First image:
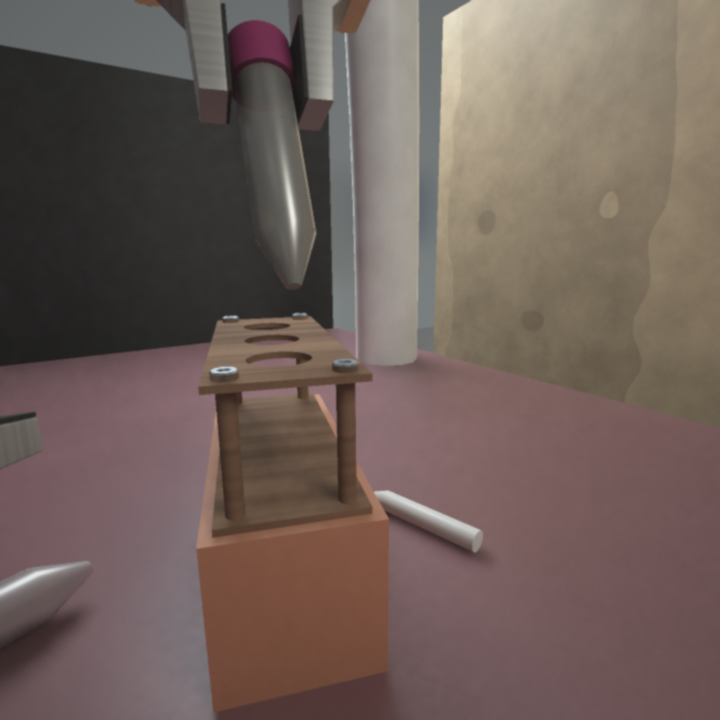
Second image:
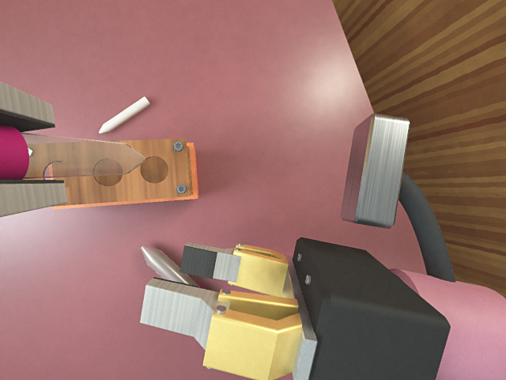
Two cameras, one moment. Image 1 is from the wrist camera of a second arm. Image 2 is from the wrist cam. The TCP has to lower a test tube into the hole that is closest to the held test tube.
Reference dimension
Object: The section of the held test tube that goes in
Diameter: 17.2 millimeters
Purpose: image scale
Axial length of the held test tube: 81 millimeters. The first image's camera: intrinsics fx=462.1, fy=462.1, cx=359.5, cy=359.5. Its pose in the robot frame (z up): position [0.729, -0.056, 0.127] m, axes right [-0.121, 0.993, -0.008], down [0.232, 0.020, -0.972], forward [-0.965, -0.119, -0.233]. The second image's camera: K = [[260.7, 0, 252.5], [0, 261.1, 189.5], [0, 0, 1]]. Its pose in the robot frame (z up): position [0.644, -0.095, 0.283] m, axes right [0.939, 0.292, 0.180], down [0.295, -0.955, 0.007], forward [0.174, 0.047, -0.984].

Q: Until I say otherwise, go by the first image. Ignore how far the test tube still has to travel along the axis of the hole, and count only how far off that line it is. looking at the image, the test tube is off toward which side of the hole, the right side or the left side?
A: the right side
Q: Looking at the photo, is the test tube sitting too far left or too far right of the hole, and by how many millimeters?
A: Too far right, 5 mm
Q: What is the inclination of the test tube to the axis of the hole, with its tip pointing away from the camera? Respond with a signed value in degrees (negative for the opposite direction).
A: -28
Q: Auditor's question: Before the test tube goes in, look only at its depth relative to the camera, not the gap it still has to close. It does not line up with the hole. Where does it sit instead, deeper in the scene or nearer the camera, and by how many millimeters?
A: Deeper in the scene, 3 mm
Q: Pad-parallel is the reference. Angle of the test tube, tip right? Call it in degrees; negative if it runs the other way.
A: 1
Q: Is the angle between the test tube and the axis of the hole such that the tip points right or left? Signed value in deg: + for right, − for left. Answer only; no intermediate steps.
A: 5
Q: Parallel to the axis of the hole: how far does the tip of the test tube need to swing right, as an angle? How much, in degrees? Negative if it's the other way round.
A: -5
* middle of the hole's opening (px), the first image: x=279, y=358
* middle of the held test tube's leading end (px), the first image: x=293, y=286
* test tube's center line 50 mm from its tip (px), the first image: x=270, y=134
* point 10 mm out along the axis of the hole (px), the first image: x=277, y=323
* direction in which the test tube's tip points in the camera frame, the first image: [0.17, 0.96, -0.23]
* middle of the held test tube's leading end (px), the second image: x=142, y=159
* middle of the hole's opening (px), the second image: x=154, y=169
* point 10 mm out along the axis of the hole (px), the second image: x=151, y=168
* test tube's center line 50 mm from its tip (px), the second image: x=58, y=157
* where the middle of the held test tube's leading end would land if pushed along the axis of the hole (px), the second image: x=149, y=162
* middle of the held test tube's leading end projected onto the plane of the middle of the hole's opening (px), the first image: x=296, y=355
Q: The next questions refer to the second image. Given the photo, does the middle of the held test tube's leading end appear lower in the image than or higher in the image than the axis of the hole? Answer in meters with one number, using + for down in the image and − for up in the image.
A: -0.005
